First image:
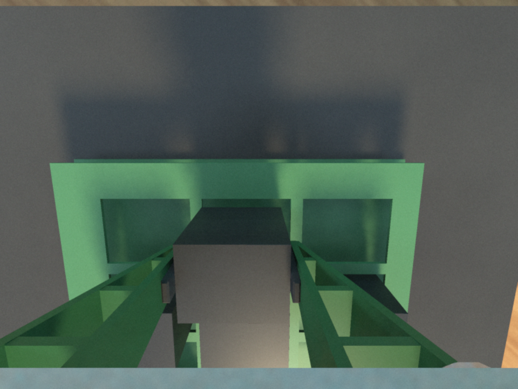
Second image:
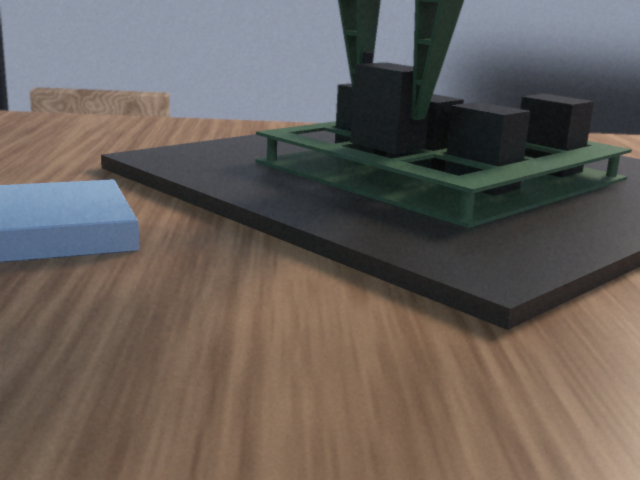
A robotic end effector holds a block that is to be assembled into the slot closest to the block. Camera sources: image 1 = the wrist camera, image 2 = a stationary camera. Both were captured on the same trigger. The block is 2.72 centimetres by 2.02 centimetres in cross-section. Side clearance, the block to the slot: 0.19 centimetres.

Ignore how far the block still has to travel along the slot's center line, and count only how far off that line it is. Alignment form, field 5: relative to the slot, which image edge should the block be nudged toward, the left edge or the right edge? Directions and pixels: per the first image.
Right edge
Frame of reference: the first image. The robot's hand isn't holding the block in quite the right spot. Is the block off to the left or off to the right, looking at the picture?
It's off to the left.
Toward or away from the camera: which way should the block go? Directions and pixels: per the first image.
Toward the camera
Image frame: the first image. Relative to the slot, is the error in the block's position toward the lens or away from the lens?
Away from the lens
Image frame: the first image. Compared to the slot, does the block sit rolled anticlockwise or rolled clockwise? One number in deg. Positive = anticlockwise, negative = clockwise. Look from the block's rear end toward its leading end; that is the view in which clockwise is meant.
0.0
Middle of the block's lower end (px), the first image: (241, 235)
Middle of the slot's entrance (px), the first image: (246, 232)
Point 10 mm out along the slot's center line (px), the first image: (245, 242)
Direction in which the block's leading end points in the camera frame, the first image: [0.00, -0.21, 0.98]
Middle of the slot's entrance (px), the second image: (383, 148)
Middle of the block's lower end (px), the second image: (387, 145)
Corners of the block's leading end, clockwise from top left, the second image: (350, 142), (380, 137), (425, 148), (395, 154)
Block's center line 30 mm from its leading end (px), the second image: (392, 77)
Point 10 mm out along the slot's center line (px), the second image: (385, 126)
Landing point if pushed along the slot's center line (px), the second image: (387, 149)
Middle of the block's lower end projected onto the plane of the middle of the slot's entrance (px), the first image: (241, 233)
